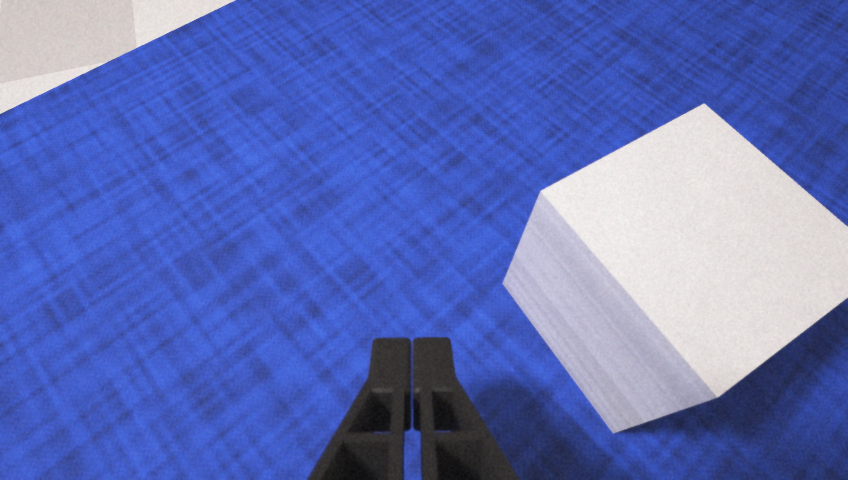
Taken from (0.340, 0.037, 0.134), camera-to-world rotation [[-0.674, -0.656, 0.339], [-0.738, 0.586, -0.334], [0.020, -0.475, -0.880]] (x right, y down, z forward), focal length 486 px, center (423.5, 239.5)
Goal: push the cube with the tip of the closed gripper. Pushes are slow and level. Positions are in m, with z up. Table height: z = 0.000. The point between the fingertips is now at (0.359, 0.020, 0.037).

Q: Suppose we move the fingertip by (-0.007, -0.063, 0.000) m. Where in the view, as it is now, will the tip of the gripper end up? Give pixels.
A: (627, 203)

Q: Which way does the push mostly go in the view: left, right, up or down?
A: right

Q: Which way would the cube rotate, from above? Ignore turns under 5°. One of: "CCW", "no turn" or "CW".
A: CW
